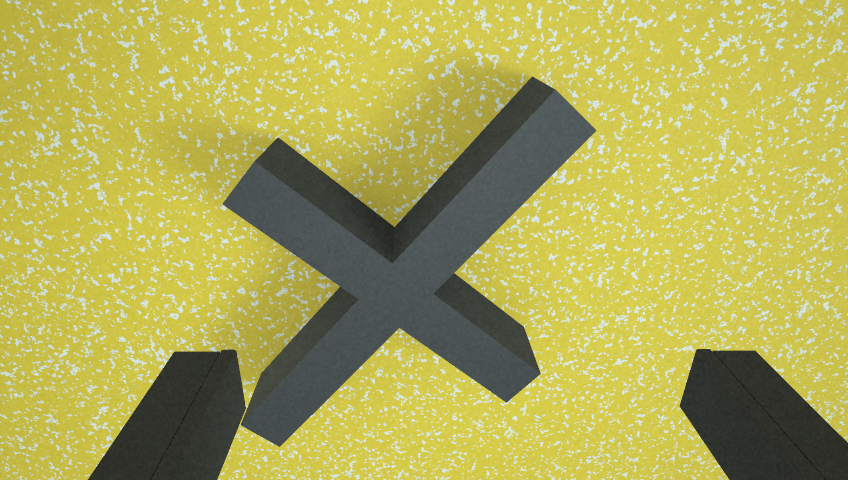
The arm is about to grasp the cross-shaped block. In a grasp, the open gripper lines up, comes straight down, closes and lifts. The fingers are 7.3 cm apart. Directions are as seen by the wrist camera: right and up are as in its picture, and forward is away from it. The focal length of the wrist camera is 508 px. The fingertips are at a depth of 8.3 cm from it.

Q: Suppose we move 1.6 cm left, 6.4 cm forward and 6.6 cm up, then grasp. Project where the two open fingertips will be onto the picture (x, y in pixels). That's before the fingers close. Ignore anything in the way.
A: (267, 87) and (519, 90)

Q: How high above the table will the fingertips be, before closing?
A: 1.6 cm

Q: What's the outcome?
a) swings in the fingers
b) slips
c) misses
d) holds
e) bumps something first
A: e
